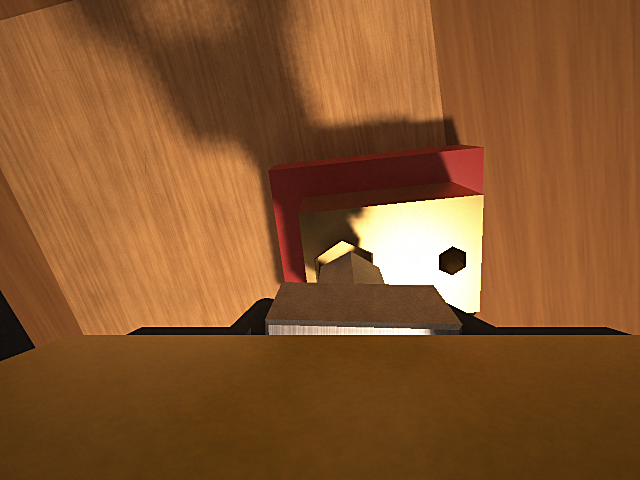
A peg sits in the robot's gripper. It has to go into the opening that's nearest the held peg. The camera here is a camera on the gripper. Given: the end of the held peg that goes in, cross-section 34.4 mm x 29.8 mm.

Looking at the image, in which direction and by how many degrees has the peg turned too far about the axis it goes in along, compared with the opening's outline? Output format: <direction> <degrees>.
clockwise 6
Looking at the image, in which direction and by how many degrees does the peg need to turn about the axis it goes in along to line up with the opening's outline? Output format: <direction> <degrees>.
counterclockwise 6
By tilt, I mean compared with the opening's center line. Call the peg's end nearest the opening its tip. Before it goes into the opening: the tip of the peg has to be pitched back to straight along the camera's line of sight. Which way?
Toward the lens
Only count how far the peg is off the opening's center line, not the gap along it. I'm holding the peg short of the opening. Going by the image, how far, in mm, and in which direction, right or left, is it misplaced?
2 mm, right
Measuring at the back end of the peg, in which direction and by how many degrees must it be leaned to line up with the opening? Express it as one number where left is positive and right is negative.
-2°
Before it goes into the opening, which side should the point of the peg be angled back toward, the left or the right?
It should be angled back toward the left.
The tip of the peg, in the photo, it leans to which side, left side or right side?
right
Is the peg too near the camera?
Yes
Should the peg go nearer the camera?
No
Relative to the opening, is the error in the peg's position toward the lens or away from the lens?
Toward the lens
